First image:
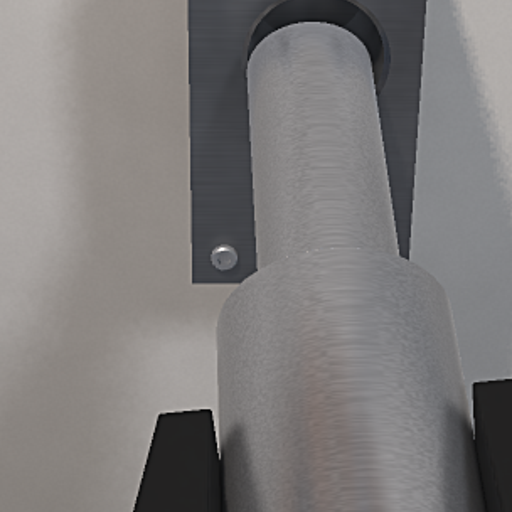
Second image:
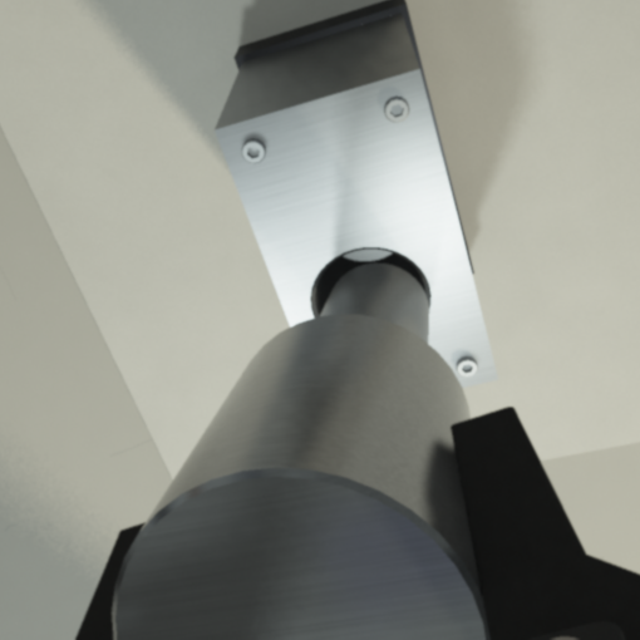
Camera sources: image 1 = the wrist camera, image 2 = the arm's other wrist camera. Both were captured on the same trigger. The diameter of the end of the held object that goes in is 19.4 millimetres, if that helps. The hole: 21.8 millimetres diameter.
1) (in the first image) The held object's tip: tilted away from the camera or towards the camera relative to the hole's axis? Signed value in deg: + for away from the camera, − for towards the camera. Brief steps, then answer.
If it were straight, the held object would be seen about 24° from end-on
It's seen about 40° from end-on
Its rear end leans 40 - 24 = 16° away from the camera, so its tip points towards the camera
Final answer: -16

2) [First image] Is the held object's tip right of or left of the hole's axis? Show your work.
Tip at (309, 71), hole at (316, 60)
Gap along the axis ≈ 4.7 mm
Pushed straight in, it lands at (308, 59)
Its miss has a component of 7.7 px left
Scale that way ≈ 6.32 px/mm
Offset = 7.7 / 6.32 = 1.2 mm
Final answer: left
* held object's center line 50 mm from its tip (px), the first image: (333, 317)
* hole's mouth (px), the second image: (370, 300)
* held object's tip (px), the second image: (378, 312)
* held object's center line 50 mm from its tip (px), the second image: (351, 423)
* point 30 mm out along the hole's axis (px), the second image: (376, 396)
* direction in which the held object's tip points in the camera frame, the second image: [0.15, -0.23, 0.96]
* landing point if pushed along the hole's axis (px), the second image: (377, 300)
